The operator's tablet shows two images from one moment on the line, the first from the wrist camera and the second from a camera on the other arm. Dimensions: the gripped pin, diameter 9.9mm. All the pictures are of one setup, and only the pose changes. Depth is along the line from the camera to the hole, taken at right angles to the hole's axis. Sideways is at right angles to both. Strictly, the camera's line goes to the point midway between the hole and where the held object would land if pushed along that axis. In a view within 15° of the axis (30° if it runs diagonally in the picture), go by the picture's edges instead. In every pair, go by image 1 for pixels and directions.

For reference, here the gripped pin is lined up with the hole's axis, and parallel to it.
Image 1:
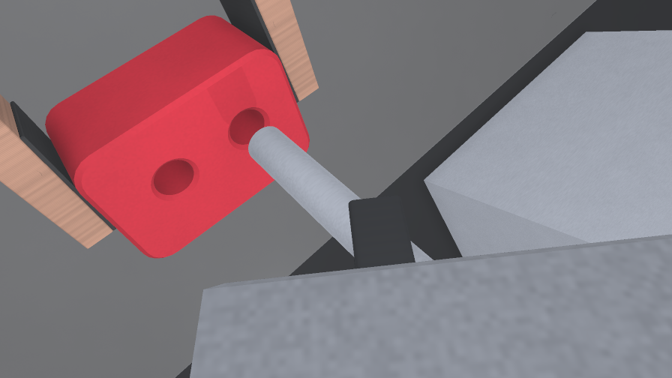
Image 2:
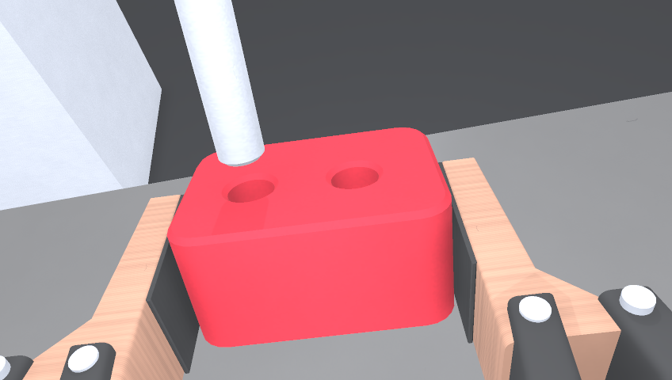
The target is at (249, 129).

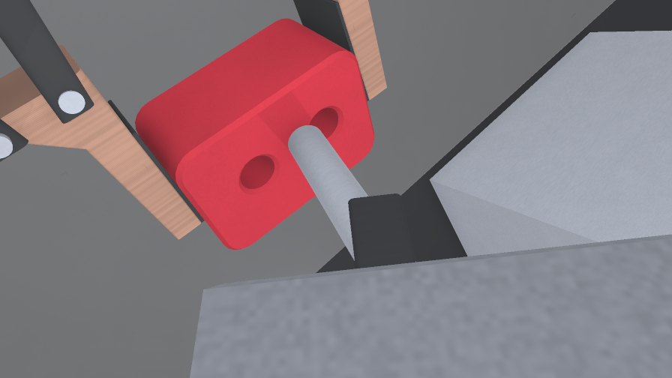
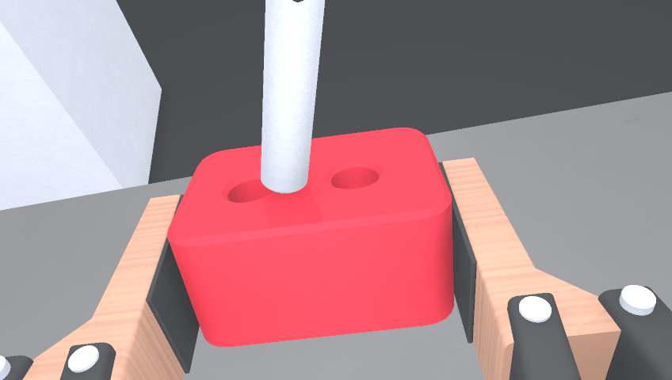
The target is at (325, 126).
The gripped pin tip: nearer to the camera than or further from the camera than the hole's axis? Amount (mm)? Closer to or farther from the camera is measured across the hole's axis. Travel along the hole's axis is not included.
Nearer, 4.9 mm

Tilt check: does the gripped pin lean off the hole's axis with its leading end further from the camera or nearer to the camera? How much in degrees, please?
Further, 12.9°
